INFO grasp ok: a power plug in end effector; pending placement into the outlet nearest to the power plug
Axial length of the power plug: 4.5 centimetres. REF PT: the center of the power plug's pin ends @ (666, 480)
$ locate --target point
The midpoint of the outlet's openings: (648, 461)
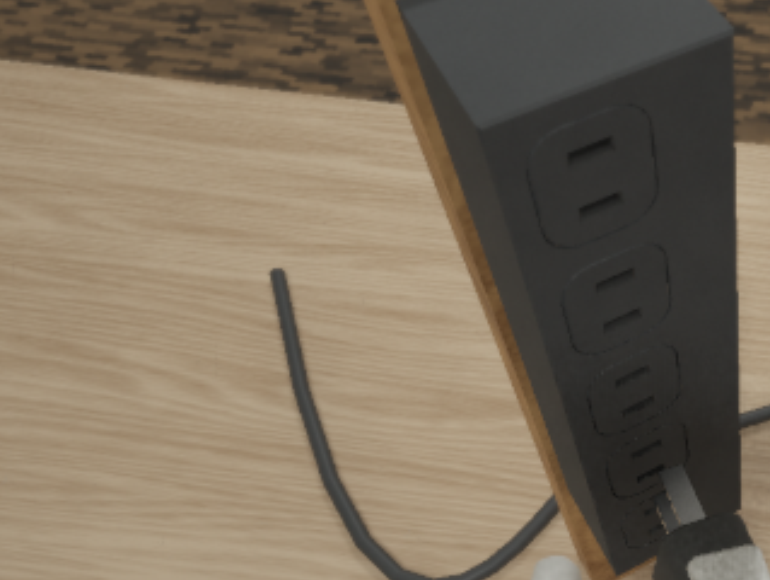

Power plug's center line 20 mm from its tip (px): (696, 549)
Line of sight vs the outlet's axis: 63 degrees
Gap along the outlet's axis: 7.2 mm
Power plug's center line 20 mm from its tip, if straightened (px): (705, 543)
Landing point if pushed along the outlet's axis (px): (653, 459)
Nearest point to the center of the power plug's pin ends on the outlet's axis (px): (662, 483)

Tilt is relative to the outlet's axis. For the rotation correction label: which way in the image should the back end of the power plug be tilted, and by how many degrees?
Right, 7°

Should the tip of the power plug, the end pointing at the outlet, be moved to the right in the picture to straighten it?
No

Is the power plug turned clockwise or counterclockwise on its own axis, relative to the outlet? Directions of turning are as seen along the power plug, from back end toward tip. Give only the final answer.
Clockwise

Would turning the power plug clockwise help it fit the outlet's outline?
No.

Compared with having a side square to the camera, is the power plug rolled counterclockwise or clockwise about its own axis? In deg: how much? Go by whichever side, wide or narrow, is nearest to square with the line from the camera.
Clockwise, 18 degrees
